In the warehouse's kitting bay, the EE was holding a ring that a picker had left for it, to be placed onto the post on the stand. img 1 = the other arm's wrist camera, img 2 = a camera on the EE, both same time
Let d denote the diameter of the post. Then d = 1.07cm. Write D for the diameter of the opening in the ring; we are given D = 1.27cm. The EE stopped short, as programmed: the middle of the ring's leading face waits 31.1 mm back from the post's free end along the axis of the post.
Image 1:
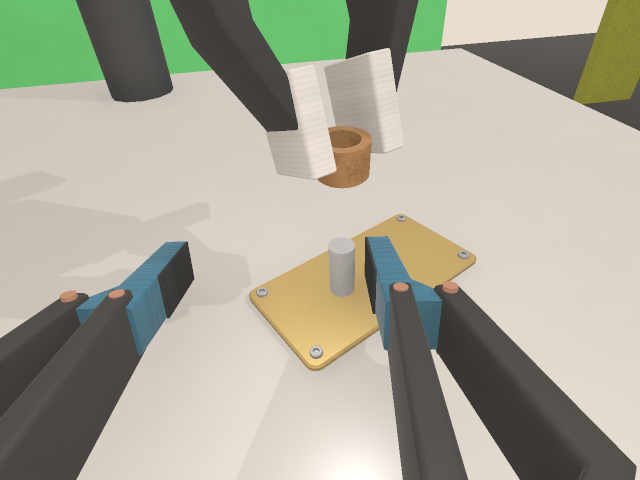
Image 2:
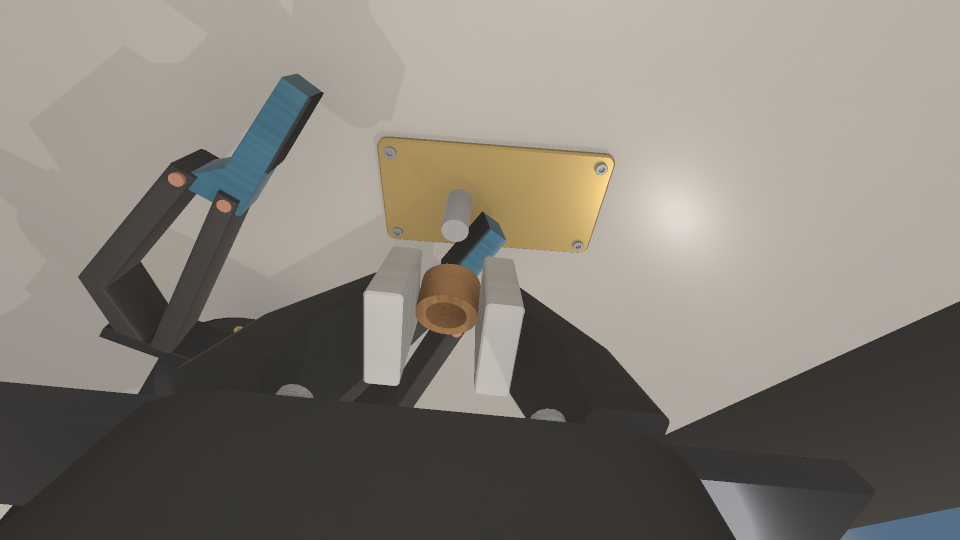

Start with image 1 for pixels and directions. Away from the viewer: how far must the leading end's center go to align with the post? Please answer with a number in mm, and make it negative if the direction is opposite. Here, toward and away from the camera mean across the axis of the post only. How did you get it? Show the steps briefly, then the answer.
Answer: Image 1: leading end at (342,173), post at (341,245)
Image 2: leading end at (451,283), post at (454,231)
Let g be the gap along the axis, d the offset away from image 1's camera, and s the offset to the right in image 1
s ≈ 0.6 mm
In image 1 it looks 25.4 mm out along the axis: 0.78 g + 0.62 d = 25.4
In image 2 it looks 17.4 mm out along the axis: 0.59 g - 0.67 d + 0.45 s = 17.4
Solving: g = 31.1 mm, d = 1.8 mm
So: -1.8

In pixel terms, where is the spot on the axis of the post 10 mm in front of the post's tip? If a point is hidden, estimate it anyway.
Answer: (341,225)

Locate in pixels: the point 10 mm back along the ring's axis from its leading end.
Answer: (342,147)

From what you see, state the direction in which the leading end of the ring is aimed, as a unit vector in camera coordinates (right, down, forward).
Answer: [0.03, 0.75, 0.66]

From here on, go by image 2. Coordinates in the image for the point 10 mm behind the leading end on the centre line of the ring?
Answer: (447,307)

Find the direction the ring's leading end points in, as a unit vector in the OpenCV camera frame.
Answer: [0.07, -0.70, 0.71]

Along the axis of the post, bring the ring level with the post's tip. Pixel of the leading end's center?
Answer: (458,229)

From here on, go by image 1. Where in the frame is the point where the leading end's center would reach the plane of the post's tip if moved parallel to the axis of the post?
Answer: (343,242)
